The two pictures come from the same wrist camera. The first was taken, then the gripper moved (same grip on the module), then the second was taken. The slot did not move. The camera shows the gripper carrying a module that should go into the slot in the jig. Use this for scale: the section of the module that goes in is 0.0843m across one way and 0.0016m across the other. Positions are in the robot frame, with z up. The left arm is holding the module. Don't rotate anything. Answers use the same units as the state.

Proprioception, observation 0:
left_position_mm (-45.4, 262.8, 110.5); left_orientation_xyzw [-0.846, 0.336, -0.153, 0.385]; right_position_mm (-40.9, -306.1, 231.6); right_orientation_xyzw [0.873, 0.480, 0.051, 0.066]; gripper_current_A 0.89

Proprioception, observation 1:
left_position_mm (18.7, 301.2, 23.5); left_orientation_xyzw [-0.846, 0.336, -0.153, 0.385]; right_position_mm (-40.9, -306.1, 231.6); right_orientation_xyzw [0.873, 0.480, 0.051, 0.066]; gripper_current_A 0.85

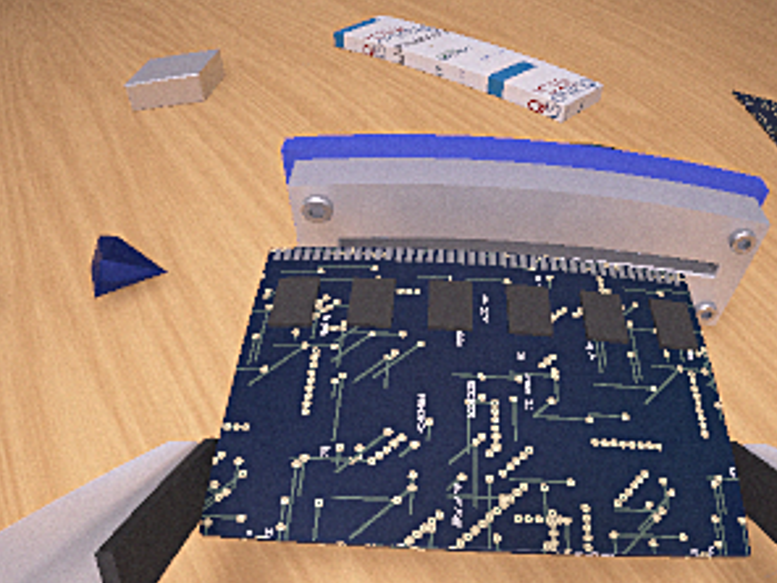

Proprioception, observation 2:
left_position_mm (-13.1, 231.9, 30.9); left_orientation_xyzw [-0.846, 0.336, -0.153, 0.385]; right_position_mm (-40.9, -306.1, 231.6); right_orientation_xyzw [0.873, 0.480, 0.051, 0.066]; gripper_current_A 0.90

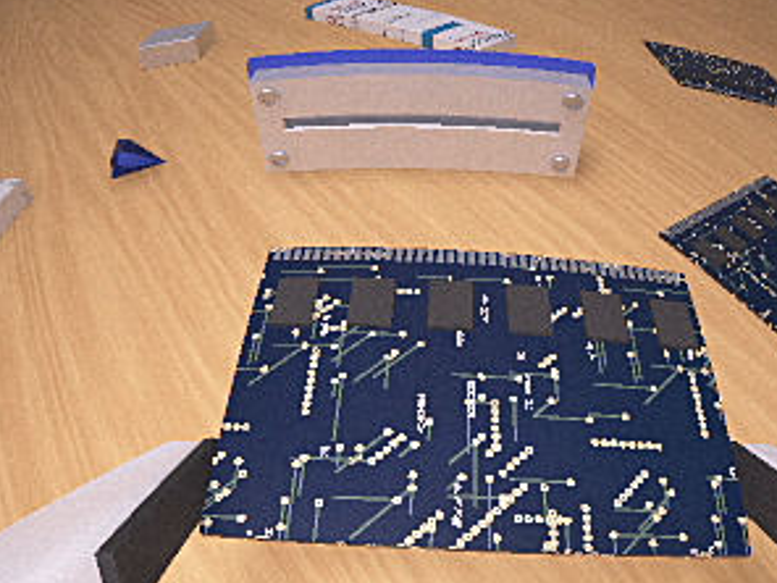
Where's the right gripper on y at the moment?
-306.1
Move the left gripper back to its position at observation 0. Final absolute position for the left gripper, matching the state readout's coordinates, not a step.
(-45.4, 262.8, 110.5)
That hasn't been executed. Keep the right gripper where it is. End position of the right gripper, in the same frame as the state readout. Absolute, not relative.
(-40.9, -306.1, 231.6)
